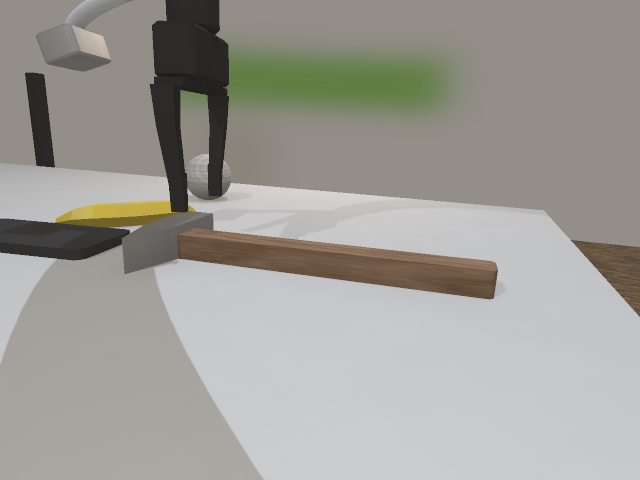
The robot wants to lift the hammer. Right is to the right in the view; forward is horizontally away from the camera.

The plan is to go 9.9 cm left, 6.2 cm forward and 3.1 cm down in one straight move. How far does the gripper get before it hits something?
About 9.2 cm
